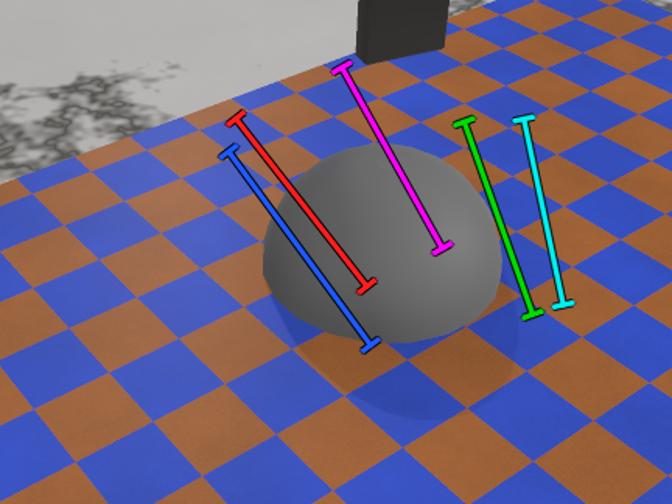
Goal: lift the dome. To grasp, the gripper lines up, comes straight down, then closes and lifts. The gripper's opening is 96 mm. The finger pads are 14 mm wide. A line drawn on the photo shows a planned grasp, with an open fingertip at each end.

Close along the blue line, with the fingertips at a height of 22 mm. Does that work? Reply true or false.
false
